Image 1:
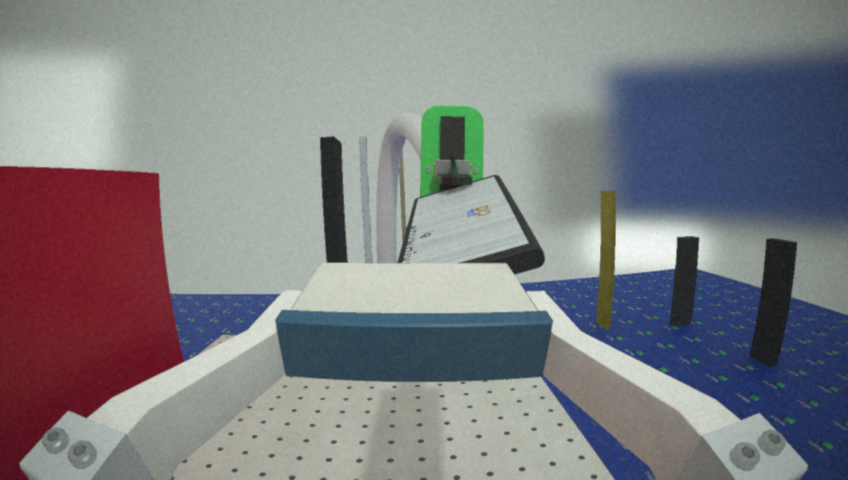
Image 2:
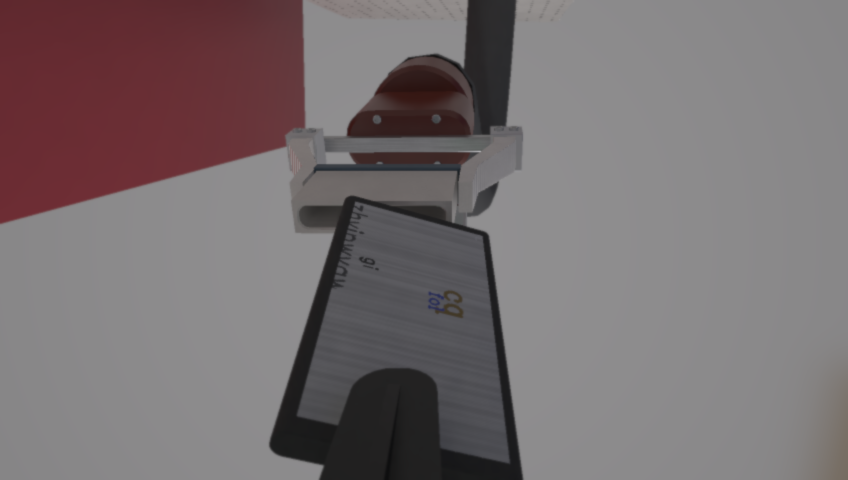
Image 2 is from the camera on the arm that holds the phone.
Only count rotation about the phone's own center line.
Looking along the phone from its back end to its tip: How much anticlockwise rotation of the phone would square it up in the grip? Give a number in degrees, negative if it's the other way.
19
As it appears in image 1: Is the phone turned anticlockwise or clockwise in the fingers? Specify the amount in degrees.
Anticlockwise, 19 degrees
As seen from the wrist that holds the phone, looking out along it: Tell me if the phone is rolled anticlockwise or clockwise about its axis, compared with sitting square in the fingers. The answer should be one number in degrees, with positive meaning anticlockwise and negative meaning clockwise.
-19
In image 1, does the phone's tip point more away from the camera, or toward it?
Toward
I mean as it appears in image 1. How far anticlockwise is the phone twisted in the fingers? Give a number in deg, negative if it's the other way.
19
